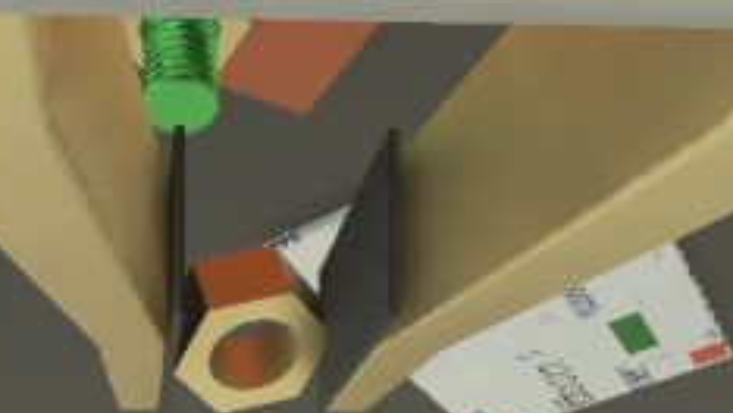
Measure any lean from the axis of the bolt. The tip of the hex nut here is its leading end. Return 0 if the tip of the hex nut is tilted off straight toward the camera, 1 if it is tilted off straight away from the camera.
1
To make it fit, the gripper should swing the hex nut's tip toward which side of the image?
Right
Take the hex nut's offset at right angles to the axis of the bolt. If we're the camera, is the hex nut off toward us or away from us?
toward us
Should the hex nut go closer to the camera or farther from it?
Farther
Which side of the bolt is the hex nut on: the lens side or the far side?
the lens side
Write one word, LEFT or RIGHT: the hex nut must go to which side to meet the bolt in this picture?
LEFT
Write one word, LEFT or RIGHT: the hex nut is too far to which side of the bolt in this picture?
RIGHT
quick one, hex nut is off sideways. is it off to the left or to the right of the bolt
to the right
